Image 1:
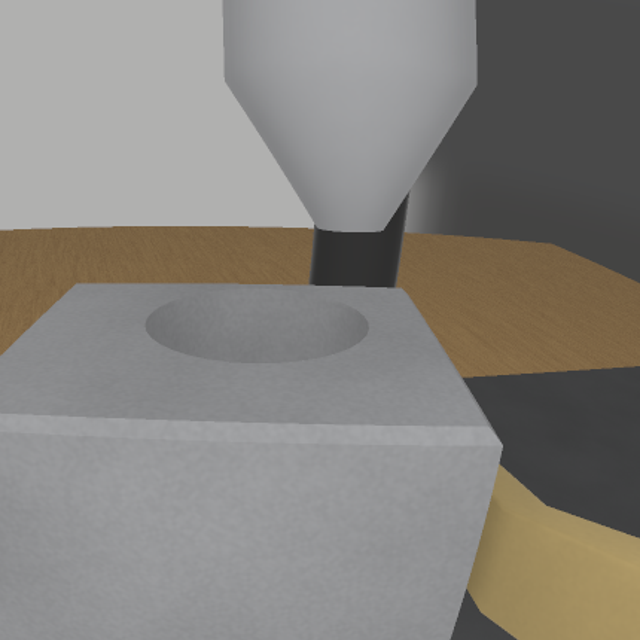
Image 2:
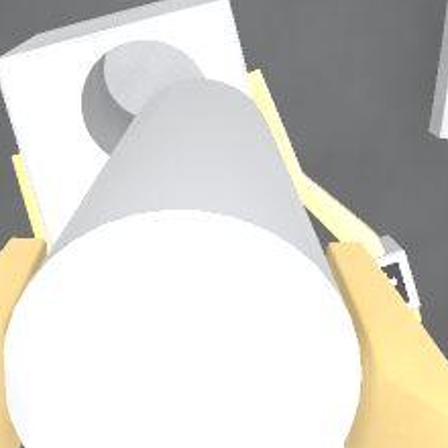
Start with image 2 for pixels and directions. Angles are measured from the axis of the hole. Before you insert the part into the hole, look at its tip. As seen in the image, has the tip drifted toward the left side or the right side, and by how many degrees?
The right side, 2 degrees
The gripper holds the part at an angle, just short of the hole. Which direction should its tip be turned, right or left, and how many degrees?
Left, 2 degrees
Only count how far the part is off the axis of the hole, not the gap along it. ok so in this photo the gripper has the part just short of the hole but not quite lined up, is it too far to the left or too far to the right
too far to the right
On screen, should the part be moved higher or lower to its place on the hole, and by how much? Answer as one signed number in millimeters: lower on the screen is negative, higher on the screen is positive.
+4.7 mm
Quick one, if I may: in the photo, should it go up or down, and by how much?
Up, 4.7 mm
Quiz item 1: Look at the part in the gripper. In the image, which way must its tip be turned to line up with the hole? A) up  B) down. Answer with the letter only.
A
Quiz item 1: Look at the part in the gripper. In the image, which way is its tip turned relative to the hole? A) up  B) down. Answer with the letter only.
B
